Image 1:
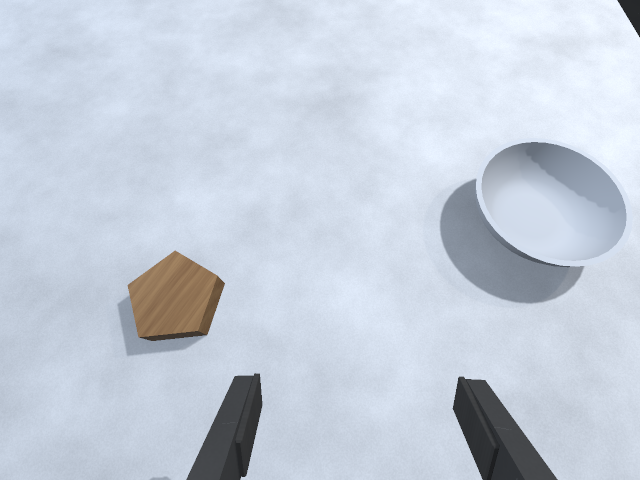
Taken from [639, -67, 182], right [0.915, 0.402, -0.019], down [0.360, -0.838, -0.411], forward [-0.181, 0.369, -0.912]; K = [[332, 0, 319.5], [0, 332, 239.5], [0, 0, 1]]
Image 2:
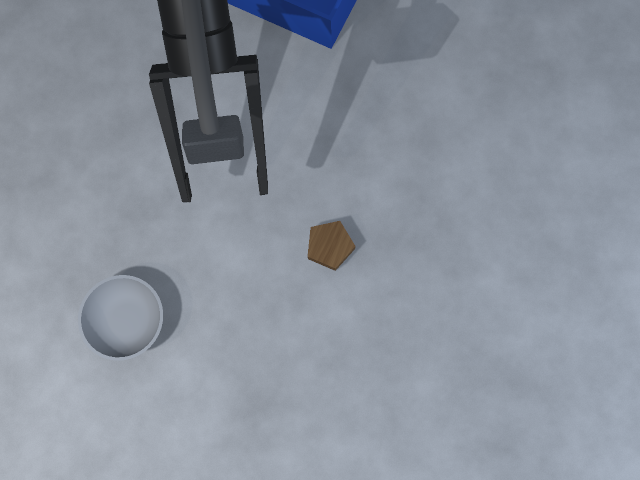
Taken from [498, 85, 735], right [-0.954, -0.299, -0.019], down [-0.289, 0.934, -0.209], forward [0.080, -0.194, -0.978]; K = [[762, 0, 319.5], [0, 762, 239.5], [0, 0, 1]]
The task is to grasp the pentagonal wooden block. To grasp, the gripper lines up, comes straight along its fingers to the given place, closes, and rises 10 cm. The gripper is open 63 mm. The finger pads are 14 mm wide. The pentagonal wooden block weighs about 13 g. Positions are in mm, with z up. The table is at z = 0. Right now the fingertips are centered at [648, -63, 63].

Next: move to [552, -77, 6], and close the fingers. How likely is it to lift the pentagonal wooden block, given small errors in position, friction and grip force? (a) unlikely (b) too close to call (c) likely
c
